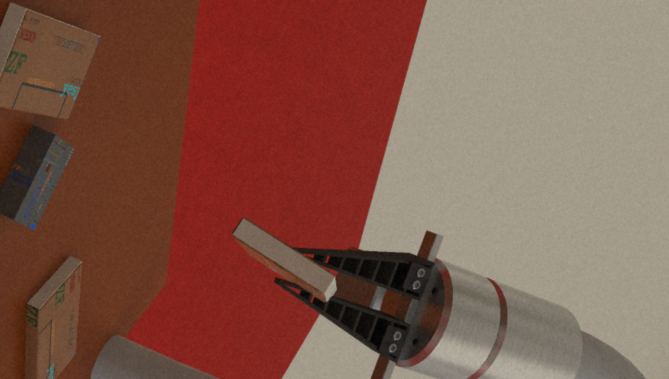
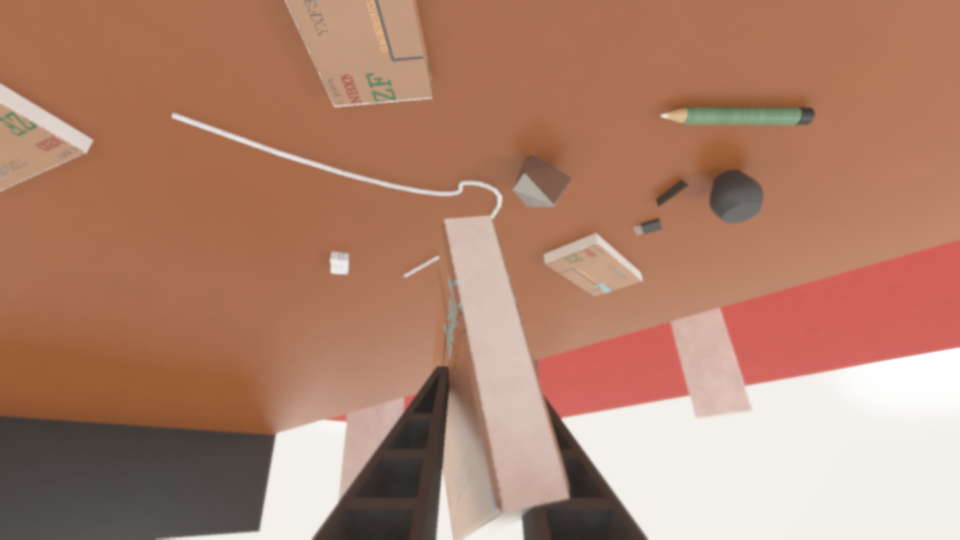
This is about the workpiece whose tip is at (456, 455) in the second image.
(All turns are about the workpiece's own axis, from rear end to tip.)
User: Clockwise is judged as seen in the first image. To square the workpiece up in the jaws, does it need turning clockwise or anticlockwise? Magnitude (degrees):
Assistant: Anticlockwise, 11.5 degrees
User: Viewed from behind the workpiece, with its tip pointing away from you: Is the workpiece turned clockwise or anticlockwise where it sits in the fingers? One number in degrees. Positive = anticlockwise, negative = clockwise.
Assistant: 11.5
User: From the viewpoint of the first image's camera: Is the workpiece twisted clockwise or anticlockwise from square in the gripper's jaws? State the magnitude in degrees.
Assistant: Clockwise, 11.5 degrees
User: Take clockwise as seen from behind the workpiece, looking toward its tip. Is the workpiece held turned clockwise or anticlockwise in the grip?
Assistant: Anticlockwise
